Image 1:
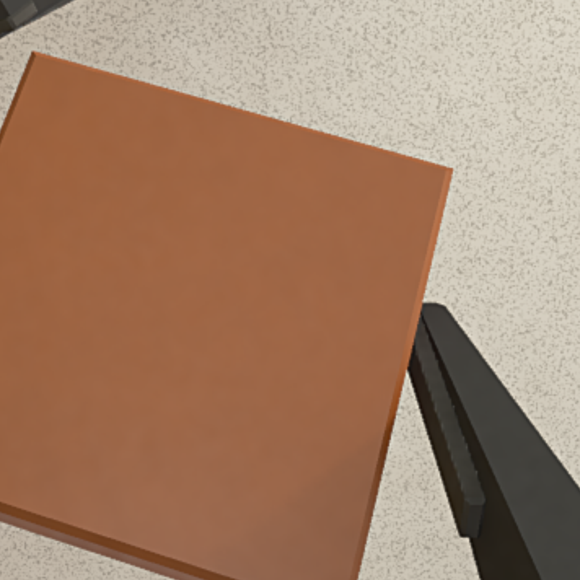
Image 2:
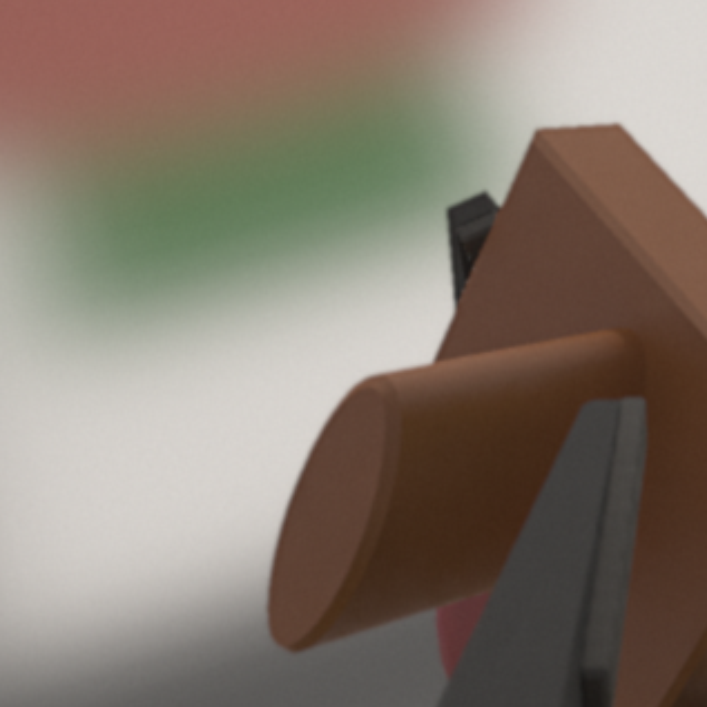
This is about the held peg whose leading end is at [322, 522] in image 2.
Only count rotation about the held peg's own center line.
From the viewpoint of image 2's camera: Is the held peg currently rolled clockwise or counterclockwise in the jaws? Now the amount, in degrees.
Counterclockwise, 17°

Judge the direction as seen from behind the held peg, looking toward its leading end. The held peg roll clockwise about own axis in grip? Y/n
Yes

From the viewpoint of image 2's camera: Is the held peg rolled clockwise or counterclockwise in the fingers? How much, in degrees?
Counterclockwise, 17°

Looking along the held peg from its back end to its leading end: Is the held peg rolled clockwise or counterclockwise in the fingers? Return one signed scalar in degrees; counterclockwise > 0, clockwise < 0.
-17
